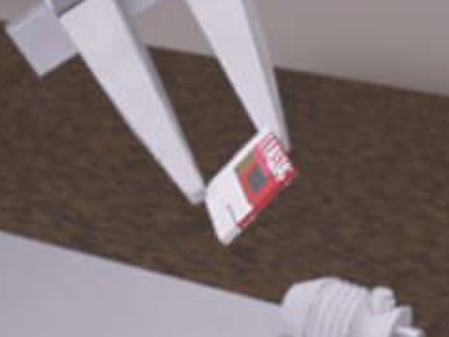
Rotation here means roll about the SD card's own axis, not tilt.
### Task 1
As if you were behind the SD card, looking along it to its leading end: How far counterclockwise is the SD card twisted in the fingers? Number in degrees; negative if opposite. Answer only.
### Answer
-18
